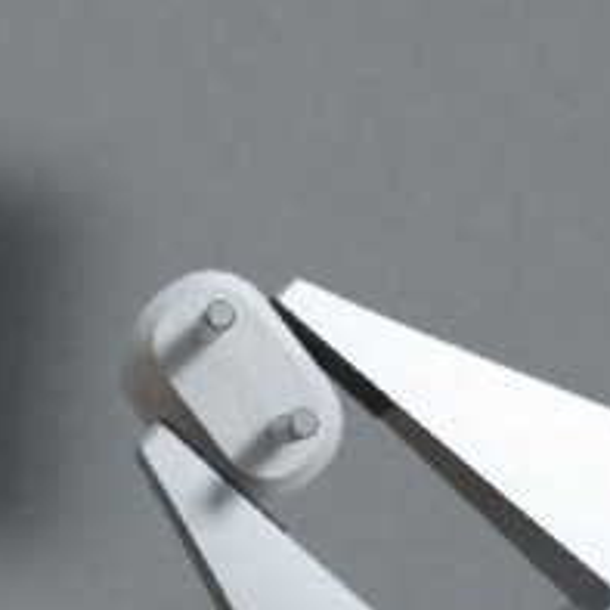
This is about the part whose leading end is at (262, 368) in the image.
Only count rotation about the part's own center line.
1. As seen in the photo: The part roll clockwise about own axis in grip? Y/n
Yes
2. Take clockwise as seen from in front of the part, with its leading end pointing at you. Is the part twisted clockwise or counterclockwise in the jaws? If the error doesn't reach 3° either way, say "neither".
Clockwise
